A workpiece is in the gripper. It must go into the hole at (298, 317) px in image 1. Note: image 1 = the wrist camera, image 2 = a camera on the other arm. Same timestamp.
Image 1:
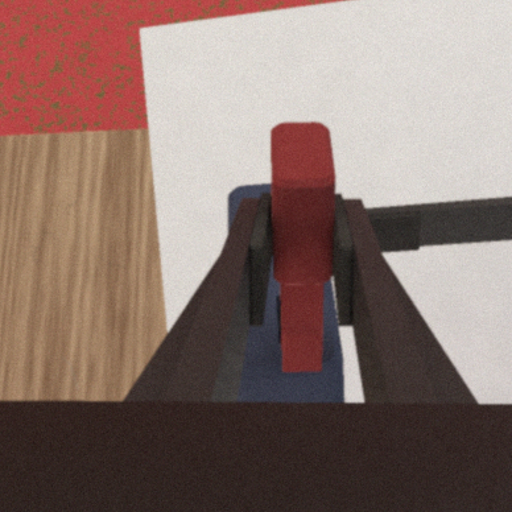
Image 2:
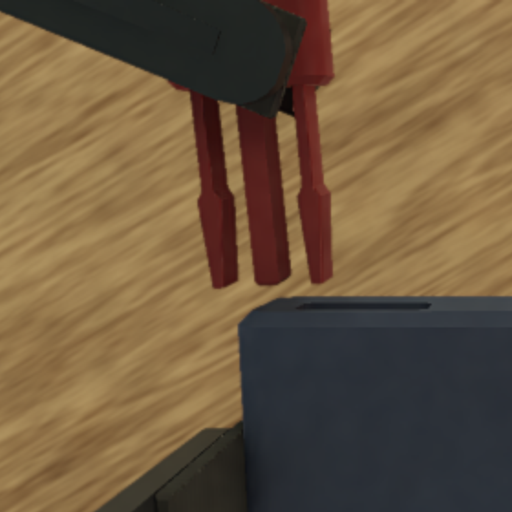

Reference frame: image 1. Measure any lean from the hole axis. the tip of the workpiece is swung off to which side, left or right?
left
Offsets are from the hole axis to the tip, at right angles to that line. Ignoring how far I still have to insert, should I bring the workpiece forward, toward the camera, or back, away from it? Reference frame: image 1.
I should bring it back.
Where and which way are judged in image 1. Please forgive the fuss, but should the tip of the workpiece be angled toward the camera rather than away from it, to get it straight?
Yes
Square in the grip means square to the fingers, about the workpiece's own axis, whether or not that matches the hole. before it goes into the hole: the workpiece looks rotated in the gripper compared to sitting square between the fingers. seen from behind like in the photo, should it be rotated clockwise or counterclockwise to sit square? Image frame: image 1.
clockwise
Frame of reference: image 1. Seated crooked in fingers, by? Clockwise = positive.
-2.6°
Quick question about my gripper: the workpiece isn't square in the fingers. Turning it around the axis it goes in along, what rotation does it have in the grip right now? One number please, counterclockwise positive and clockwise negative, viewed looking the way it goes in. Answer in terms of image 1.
2.6°
